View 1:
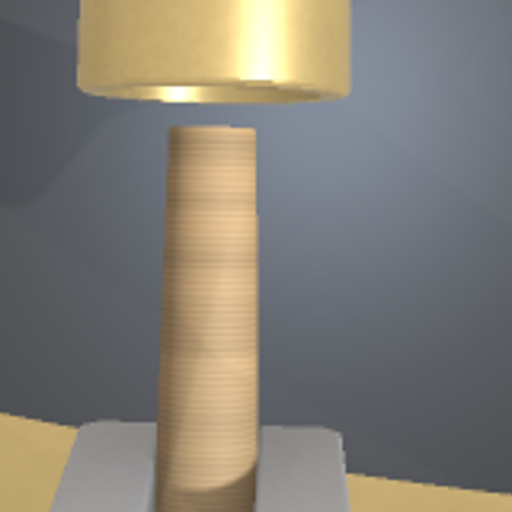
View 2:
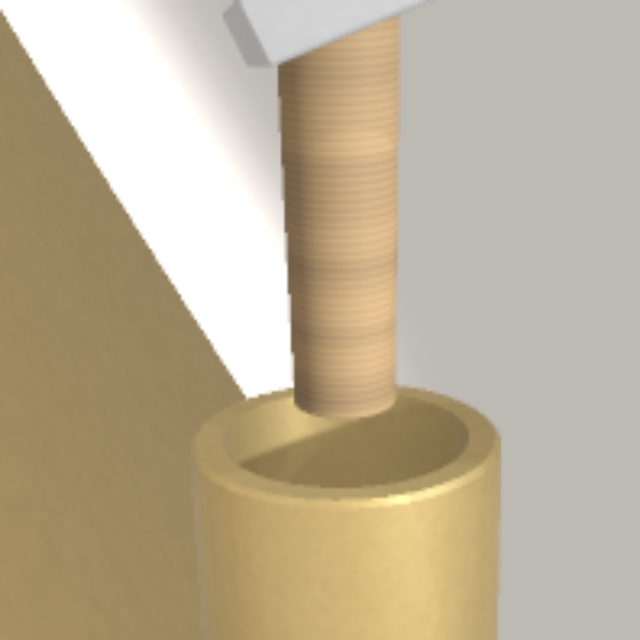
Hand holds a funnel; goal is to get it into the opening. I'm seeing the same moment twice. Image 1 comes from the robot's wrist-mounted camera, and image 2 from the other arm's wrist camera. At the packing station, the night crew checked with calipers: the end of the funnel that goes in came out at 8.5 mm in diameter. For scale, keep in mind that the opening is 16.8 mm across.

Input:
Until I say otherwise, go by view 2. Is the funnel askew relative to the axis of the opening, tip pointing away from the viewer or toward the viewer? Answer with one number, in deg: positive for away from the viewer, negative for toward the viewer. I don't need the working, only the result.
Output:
0.0

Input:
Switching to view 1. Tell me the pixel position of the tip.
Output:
(212, 128)

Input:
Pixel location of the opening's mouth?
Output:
(213, 94)

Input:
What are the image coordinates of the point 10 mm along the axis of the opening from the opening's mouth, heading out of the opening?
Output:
(210, 223)

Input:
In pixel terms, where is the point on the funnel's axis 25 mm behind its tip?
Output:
(206, 449)

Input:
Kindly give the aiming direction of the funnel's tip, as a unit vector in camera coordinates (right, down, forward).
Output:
[0.02, -0.99, 0.16]

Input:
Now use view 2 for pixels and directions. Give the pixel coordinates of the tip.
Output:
(344, 399)

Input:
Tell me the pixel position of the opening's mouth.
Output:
(345, 435)

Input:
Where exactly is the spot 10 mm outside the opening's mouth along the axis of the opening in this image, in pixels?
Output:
(342, 295)

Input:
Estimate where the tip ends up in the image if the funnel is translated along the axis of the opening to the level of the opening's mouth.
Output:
(345, 435)

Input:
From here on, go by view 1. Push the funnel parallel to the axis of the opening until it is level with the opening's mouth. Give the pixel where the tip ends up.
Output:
(213, 94)
